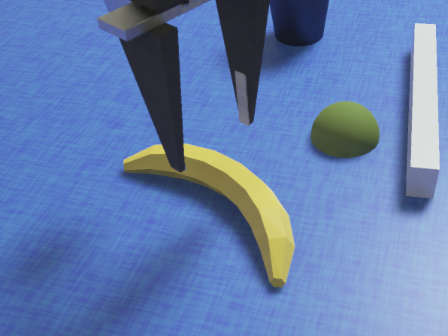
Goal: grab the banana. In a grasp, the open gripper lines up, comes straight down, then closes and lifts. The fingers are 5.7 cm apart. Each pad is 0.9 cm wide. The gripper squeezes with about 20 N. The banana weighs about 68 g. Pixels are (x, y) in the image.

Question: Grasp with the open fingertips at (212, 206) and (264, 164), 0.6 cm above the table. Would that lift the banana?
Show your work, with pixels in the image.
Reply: Way in: clear.
The fingers overlap it by 1.8 cm from their tips.
Width at the pads: 2.9 cm
Once gripped, the pads press on it about 5° from head-on.
Weight: about 68 g
Center of mass: (225, 189), 1.0 cm horizontally from the middle of where it's gripped
The pads can hold that.
Answer: Yes.
